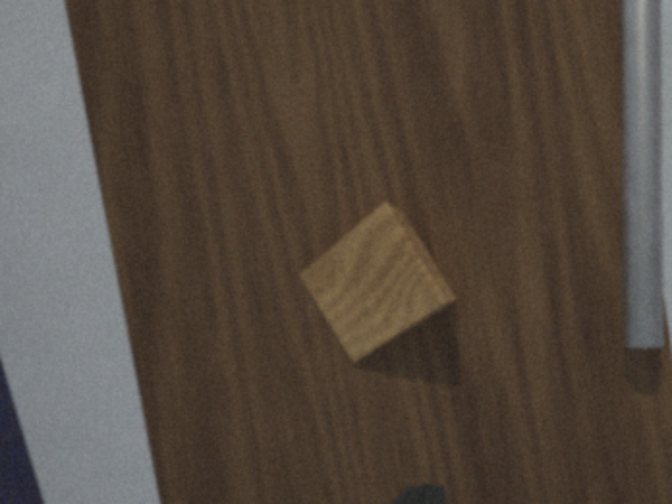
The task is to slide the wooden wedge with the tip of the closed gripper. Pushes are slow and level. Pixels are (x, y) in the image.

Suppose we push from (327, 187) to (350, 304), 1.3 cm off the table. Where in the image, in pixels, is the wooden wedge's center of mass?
(387, 278)

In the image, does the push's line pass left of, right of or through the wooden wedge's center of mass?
Left of it

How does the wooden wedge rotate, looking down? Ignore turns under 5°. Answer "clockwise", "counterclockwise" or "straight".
counterclockwise
